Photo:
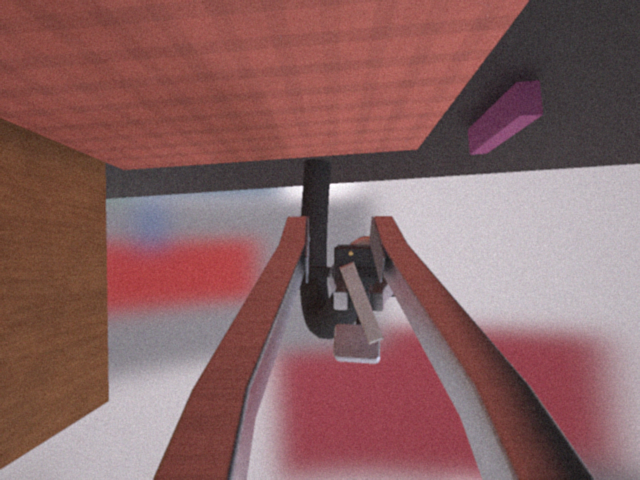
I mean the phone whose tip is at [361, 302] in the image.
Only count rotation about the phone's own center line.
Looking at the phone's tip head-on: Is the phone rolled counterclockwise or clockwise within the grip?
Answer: Counterclockwise
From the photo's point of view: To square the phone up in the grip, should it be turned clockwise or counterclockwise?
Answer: Clockwise
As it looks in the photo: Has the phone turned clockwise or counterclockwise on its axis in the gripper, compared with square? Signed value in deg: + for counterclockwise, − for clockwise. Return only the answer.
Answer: 22.3
